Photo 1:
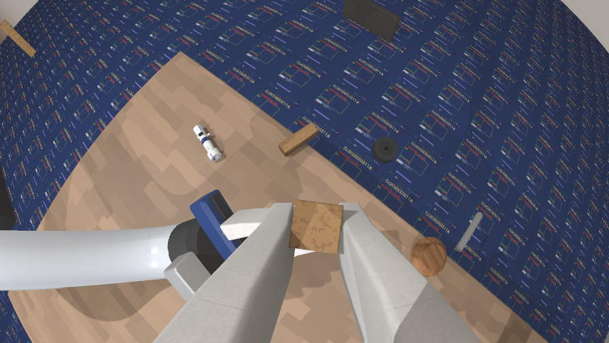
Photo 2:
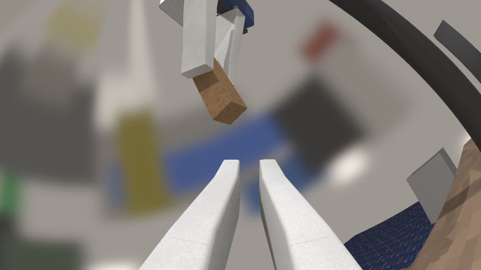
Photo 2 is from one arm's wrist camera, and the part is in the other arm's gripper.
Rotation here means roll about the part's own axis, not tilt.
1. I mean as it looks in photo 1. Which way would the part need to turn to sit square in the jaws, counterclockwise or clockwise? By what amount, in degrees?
8° counterclockwise
